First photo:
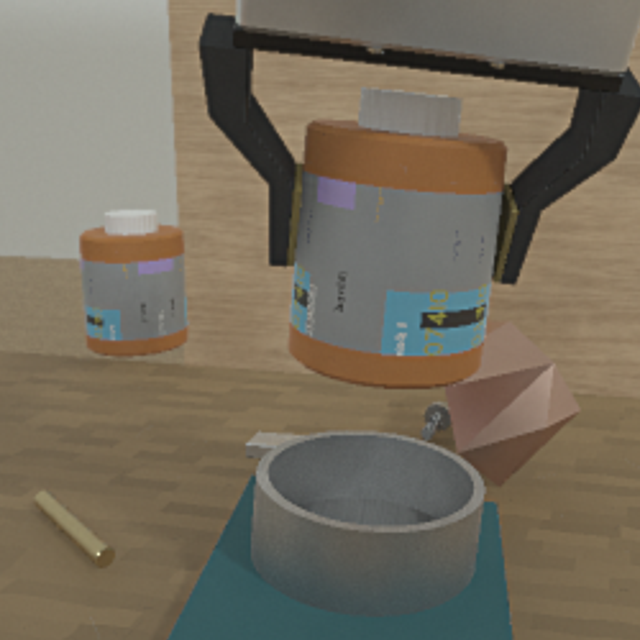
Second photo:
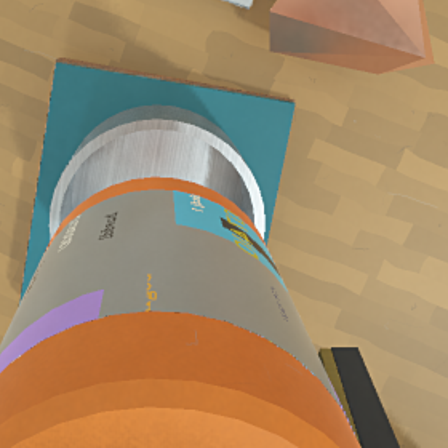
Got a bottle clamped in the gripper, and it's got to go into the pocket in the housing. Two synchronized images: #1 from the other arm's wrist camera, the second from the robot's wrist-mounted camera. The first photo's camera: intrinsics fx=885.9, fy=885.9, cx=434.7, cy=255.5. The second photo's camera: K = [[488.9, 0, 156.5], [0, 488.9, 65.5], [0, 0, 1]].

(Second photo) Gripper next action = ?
It's lined up and straight, so push it straight in.

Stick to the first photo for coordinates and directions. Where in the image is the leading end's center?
(384, 357)

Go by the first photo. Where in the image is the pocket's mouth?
(372, 475)

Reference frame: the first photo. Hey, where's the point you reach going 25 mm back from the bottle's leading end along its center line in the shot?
(392, 286)

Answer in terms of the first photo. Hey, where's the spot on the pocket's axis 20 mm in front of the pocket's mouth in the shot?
(377, 421)

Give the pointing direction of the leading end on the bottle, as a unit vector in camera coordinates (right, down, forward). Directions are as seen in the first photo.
[-0.11, 0.98, 0.19]

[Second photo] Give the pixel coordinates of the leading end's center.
(157, 288)

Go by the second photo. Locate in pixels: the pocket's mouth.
(157, 225)

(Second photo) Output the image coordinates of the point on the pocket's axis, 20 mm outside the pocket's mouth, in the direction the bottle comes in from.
(157, 251)

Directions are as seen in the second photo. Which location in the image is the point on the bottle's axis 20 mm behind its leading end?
(157, 334)

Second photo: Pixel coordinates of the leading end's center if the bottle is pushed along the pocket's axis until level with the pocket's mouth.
(157, 223)

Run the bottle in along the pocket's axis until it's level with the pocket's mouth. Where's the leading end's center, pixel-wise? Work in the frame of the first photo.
(372, 474)

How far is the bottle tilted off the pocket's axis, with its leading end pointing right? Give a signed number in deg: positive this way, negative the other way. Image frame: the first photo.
0
